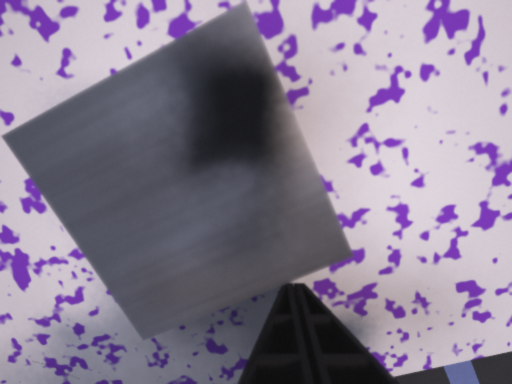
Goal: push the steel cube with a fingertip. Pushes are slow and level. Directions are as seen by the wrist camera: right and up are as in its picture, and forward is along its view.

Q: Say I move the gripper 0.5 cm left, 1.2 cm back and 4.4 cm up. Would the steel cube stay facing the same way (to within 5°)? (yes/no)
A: no
